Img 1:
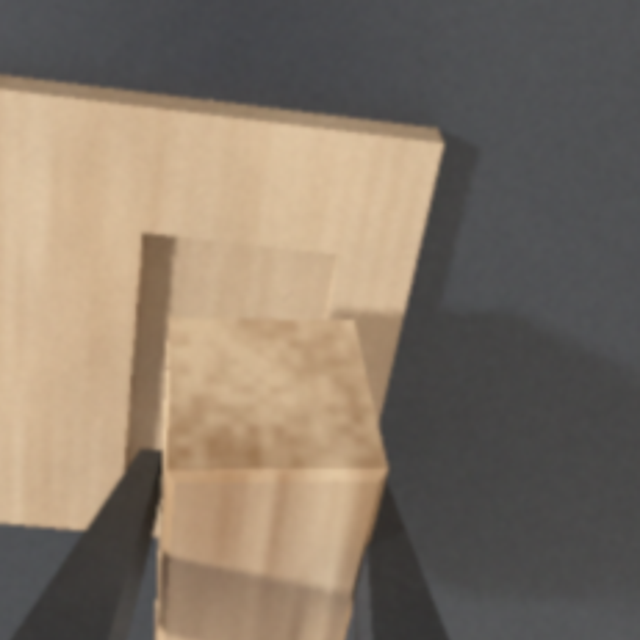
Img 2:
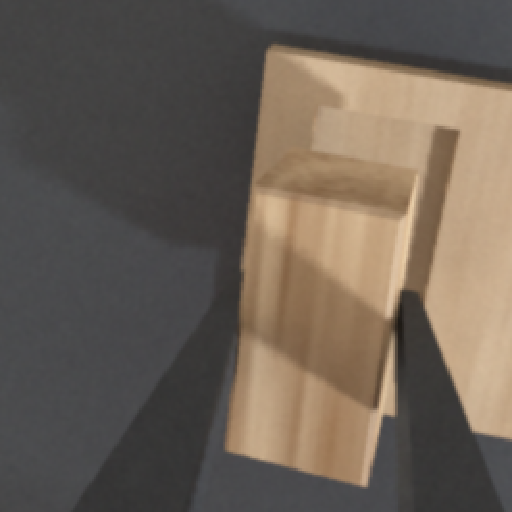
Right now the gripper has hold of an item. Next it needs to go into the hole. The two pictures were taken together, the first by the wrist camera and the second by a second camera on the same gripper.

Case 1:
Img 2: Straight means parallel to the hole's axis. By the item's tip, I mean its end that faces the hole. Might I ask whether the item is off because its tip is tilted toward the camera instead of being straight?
No
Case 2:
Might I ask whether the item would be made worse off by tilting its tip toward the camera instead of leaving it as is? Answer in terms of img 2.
No
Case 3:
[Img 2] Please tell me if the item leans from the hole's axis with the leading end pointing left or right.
right
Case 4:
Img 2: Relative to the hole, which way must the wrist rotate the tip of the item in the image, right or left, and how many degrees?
Left, 6 degrees
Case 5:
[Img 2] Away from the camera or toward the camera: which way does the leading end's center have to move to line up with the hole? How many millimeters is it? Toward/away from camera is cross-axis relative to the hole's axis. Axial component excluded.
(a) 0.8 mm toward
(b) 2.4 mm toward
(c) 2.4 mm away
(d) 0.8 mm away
b
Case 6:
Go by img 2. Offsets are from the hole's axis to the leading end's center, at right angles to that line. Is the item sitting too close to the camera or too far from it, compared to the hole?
Too far
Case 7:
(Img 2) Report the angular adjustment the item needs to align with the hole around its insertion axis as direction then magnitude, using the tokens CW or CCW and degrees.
CW 2
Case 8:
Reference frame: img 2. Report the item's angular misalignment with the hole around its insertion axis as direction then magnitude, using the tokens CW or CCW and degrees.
CCW 2
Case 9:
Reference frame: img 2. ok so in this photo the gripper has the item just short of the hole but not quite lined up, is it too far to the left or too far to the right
too far to the left
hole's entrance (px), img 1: (223, 382)
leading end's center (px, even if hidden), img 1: (247, 433)
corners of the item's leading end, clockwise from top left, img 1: (176, 318), (345, 320), (305, 527), (165, 530)
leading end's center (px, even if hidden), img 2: (340, 271)
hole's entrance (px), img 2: (368, 229)
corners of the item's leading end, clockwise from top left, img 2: (298, 151), (413, 172), (382, 388), (273, 363)
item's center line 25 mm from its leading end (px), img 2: (312, 335)
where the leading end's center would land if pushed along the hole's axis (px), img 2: (347, 235)
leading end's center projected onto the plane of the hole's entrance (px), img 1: (250, 373)
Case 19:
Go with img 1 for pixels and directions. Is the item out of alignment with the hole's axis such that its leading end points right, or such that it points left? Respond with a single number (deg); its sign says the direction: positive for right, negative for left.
-5
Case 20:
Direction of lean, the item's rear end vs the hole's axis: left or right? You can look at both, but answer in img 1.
right
